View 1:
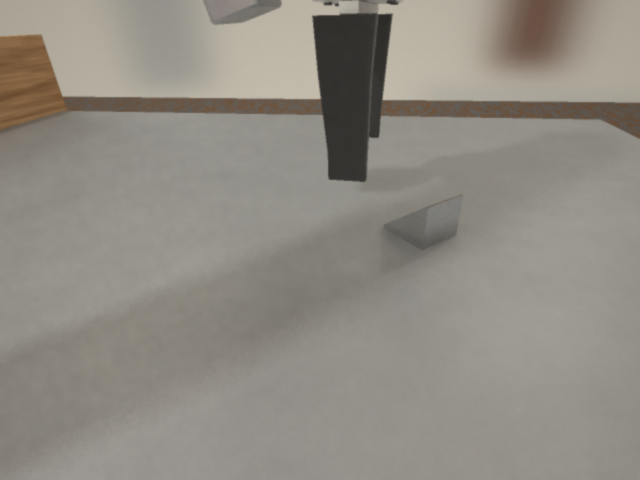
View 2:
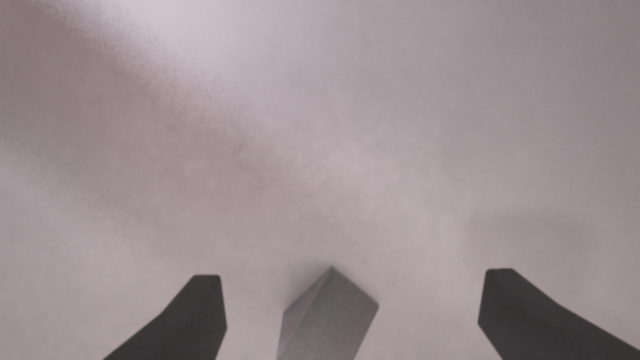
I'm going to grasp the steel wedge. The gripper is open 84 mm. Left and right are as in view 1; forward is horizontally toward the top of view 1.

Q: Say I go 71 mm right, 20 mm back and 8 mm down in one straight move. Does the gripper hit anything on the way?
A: No
